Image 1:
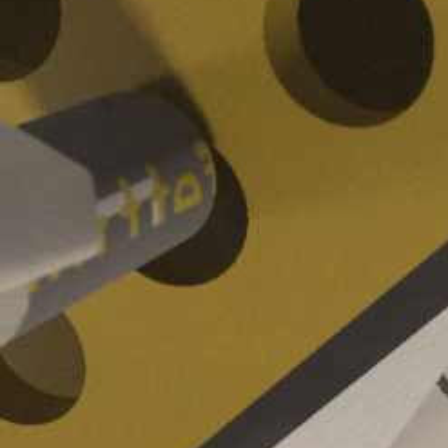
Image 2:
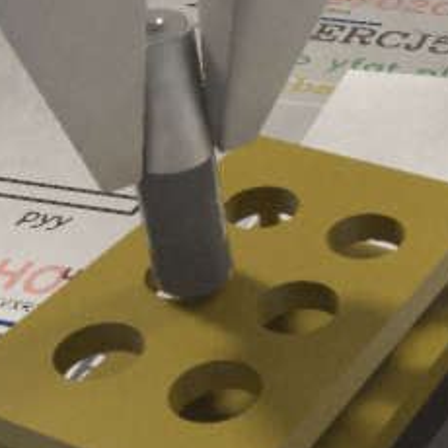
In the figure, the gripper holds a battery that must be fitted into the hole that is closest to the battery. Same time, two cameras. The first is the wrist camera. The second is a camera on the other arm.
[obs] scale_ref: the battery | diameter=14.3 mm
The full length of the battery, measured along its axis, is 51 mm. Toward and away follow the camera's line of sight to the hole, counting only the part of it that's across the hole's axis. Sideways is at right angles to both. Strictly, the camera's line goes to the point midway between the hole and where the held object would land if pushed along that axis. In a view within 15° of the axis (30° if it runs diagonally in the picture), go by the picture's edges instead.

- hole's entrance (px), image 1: [169, 206]
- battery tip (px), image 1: [143, 169]
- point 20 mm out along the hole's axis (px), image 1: [30, 279]
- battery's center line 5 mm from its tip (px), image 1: [110, 184]
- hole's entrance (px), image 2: [186, 273]
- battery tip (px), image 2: [194, 275]
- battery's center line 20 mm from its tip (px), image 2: [177, 183]
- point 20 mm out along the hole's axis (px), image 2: [169, 182]
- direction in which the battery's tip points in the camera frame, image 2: [0.01, 0.83, 0.56]
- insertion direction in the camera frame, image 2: [0.01, 0.83, 0.56]
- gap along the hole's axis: 1.8 mm
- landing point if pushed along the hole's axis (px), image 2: [196, 283]
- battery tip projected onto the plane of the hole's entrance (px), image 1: [154, 164]
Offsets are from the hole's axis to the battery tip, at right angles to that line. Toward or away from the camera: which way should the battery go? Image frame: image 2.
Away from the camera
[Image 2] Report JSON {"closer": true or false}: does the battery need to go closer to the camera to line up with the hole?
{"closer": false}
